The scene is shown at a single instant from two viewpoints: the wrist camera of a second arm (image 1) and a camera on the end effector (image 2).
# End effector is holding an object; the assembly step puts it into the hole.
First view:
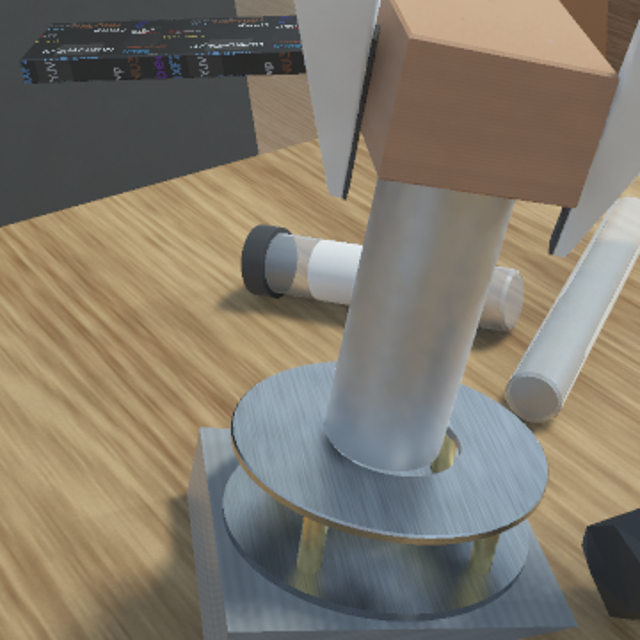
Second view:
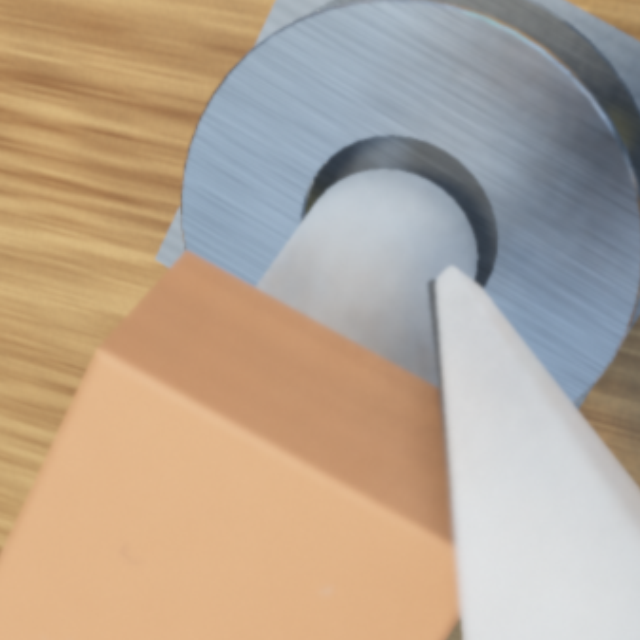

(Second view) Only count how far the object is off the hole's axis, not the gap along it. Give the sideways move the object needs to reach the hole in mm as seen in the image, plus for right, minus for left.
+1 mm

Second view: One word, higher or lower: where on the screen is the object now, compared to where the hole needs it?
lower

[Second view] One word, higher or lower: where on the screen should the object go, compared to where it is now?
higher

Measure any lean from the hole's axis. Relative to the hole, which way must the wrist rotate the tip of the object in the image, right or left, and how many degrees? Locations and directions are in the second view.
Right, 5 degrees
